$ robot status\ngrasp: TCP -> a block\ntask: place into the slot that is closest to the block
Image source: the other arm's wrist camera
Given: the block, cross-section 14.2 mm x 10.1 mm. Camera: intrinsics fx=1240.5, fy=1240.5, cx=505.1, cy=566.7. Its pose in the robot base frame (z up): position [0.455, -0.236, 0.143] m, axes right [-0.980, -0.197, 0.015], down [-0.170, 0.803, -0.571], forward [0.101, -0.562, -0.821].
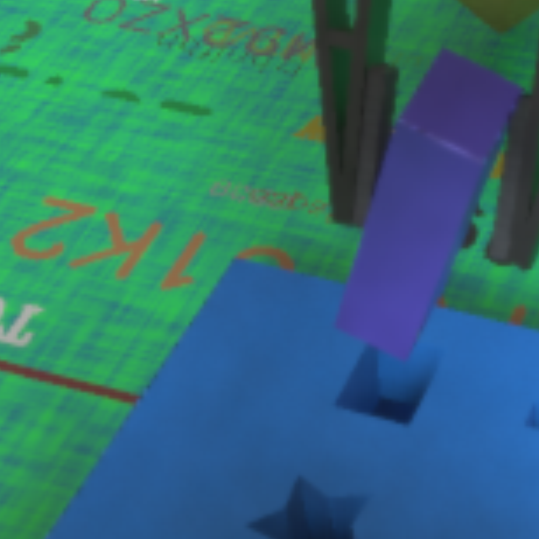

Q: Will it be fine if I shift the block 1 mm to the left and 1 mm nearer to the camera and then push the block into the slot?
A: No. Swing the block's rear end 16.3° to the left and 7.2° further from the camera, pivoting on its tip. Then make that move, and guide it straight in.
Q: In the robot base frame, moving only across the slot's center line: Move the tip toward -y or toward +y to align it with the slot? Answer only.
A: +y
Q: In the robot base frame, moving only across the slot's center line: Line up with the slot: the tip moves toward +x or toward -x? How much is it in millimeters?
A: 0 mm
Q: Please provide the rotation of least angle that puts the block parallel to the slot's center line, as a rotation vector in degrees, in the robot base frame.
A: [2, 18, 0]
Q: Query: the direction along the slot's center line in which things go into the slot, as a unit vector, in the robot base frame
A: [0.00, 0.00, -1.00]
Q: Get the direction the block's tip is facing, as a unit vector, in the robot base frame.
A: [0.30, -0.03, -0.95]
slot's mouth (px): (391, 376)
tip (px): (389, 308)
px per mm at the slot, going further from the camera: 5.4
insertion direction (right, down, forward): [-0.01, 0.57, 0.82]
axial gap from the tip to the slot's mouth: 11 mm
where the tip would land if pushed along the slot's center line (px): (394, 369)
